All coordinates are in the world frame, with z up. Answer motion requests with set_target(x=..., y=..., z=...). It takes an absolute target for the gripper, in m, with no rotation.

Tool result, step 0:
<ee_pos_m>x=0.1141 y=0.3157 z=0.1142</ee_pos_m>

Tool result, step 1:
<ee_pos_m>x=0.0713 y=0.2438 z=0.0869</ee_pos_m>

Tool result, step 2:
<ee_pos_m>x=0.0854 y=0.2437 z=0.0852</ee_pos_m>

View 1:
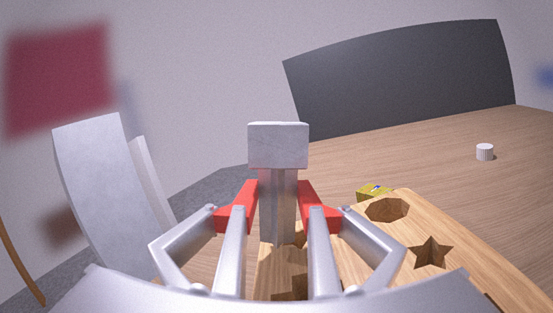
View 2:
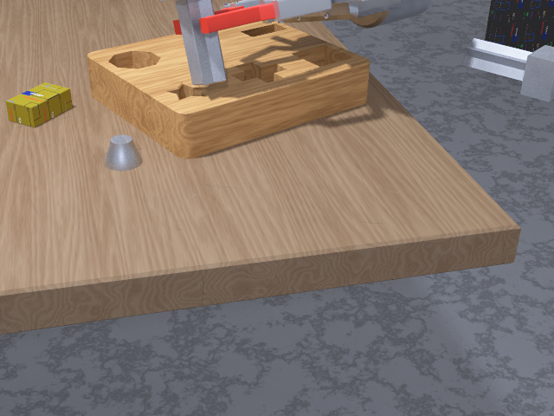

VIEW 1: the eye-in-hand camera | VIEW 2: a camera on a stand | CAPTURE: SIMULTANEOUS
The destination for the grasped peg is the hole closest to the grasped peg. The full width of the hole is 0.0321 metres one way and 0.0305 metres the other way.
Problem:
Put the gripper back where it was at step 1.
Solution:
set_target(x=0.0713, y=0.2438, z=0.0869)
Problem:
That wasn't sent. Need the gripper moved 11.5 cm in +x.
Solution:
set_target(x=0.2004, y=0.2437, z=0.0852)
